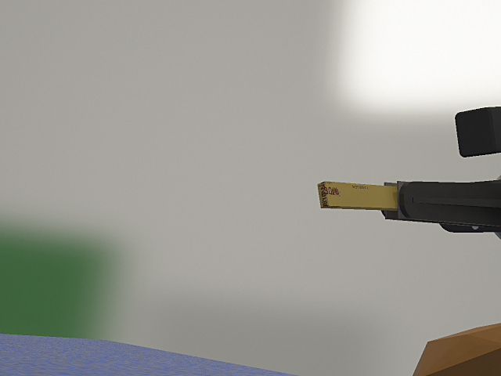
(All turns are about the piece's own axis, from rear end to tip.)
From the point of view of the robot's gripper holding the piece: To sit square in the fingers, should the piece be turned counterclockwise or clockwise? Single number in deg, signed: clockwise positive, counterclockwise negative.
-10
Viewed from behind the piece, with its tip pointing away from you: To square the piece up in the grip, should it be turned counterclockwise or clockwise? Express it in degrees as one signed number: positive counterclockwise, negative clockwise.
+10
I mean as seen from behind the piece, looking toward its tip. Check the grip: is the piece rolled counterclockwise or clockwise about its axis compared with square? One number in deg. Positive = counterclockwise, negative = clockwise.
-10
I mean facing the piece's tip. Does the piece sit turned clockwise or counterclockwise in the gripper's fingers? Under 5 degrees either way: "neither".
Counterclockwise
